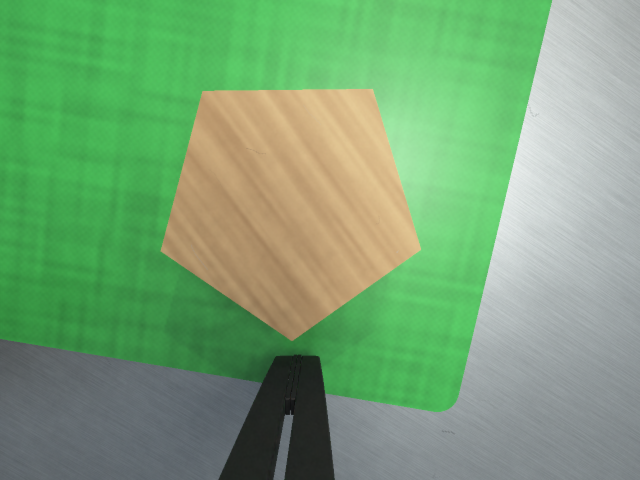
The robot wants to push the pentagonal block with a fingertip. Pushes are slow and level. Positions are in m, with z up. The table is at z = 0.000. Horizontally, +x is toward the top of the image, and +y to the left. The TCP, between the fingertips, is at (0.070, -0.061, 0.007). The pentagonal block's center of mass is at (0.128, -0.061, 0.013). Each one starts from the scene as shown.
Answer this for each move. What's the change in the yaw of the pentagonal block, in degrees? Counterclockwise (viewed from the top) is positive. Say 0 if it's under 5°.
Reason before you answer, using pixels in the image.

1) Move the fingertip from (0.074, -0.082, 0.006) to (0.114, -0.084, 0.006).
Center of mass: (293, 207)
Path: (352, 349) to (359, 247)
Looking along the push, its line passes 0.024 m right of the center of mass.
Pushing on the right turns it counterclockwise.
Answer: 13

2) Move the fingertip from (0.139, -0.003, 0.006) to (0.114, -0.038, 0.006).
Center of mass: (293, 207)
Path: (134, 176) to (233, 245)
Looking along the push, its line passes 0.025 m right of the center of mass.
Pushing on the right turns it counterclockwise.
Answer: 24

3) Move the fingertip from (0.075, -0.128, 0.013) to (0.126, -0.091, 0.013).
Center of mass: (293, 207)
Path: (484, 358) to (381, 213)
Looking along the push, its line passes 0.023 m right of the center of mass.
Pushing on the right turns it counterclockwise.
Answer: 15

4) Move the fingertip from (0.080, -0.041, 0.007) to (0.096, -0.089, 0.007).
Center of mass: (293, 207)
Path: (244, 334) to (371, 294)
Looking along the push, its line passes 0.039 m right of the center of mass.
Pushing on the right turns it counterclockwise.
Answer: 25

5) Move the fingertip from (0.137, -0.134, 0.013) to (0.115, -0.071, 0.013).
Center of mass: (293, 207)
Path: (512, 182) to (322, 244)
Looking along the push, its line passes 0.015 m left of the center of mass.
Pushing on the left turns it clockwise.
Answer: -26
